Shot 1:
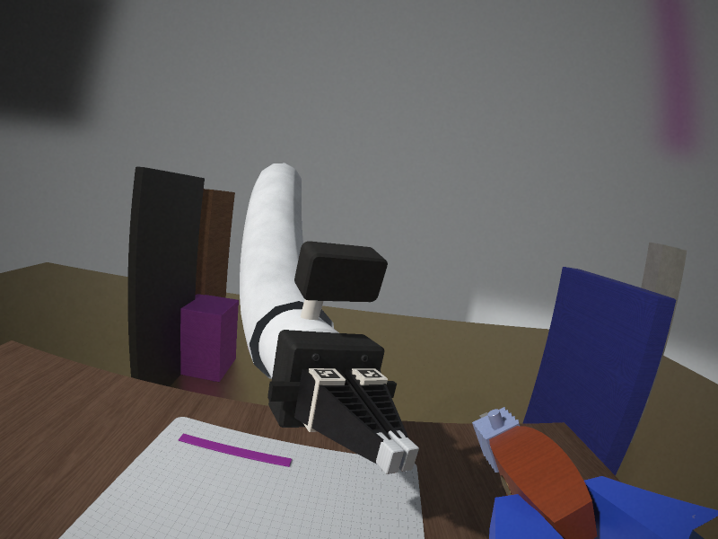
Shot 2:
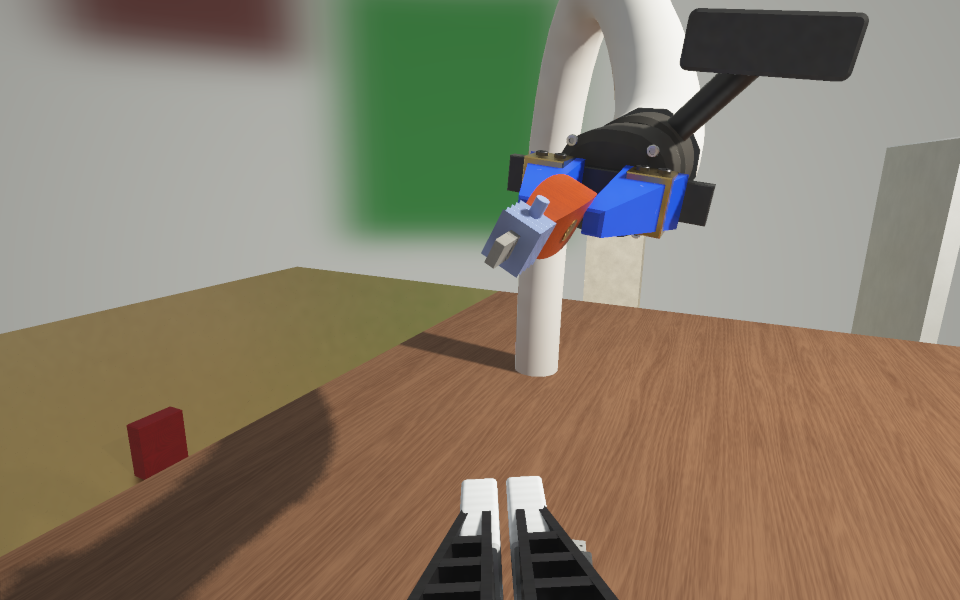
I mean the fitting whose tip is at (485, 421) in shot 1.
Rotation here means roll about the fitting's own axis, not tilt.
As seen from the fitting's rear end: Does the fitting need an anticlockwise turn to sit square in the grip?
no
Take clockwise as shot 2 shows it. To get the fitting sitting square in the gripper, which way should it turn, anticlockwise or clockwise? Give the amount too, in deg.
anticlockwise, 22.3 degrees
